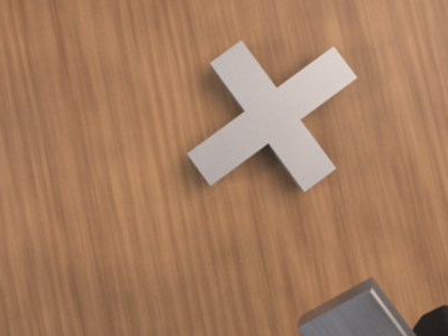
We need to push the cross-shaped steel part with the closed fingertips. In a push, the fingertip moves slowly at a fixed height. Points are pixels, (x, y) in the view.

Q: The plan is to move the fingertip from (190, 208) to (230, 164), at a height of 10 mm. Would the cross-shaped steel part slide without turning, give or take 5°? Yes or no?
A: Yes
